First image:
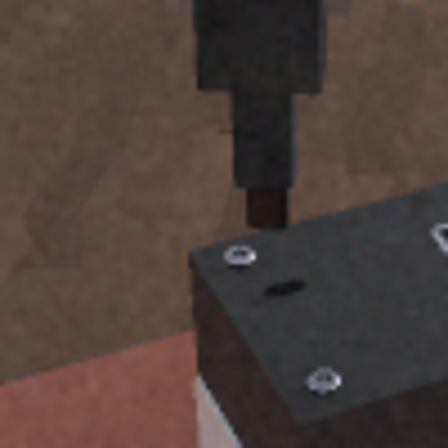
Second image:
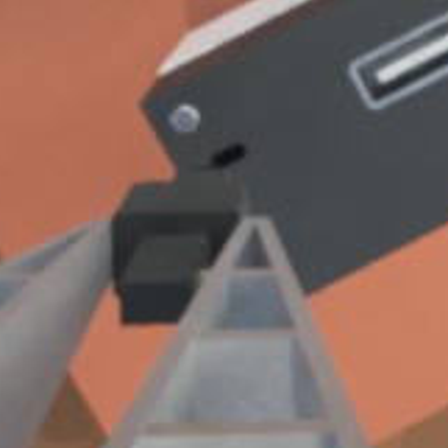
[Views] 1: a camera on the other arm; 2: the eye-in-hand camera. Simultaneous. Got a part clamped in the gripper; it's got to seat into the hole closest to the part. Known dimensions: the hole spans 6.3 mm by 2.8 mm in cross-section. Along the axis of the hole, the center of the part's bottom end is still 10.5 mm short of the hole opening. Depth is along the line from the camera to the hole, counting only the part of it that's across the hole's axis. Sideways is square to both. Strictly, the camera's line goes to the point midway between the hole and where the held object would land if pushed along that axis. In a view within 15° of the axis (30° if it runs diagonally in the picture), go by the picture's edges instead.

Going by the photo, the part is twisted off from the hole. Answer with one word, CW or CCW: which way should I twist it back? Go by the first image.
CCW

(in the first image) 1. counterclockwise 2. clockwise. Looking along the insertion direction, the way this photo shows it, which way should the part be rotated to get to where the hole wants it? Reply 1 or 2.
1

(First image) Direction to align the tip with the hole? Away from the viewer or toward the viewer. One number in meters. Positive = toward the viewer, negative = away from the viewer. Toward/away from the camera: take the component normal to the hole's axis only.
0.0006

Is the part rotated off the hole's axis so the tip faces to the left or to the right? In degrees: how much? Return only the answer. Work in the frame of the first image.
Left, 1°

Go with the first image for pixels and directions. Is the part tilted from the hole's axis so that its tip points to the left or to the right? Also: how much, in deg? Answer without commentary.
Left, 1°
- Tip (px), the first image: (267, 225)
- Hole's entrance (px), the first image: (283, 289)
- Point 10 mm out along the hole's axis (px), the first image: (280, 230)
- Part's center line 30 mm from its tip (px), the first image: (262, 28)
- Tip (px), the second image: (209, 173)
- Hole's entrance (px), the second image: (228, 156)
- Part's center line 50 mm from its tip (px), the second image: (161, 288)
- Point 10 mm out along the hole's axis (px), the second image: (221, 174)
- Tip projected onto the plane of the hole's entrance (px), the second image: (217, 154)
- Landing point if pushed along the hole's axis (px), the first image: (271, 287)

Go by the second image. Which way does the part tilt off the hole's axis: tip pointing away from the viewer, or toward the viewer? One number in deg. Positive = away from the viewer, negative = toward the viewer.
2

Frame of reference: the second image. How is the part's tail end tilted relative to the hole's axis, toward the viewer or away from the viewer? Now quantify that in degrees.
Toward, 2°
